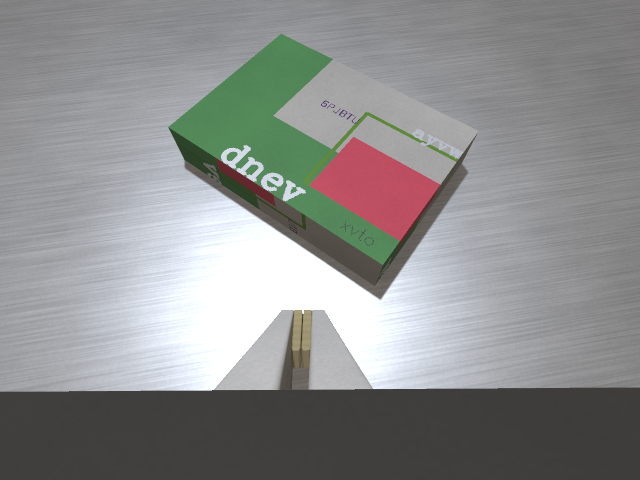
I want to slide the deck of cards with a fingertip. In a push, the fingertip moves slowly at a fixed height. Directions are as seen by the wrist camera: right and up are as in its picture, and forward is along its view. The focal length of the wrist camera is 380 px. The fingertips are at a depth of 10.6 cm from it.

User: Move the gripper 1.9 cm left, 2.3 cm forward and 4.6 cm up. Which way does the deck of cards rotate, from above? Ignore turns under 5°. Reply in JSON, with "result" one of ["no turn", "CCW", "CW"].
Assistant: {"result": "CW"}

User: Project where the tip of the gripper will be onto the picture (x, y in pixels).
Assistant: (251, 168)

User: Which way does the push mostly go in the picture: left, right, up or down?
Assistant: up

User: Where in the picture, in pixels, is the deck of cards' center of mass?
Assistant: (322, 146)

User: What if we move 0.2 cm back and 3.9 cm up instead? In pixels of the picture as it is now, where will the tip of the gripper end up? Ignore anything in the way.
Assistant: (302, 176)

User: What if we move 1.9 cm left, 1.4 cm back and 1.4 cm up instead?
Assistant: (222, 273)
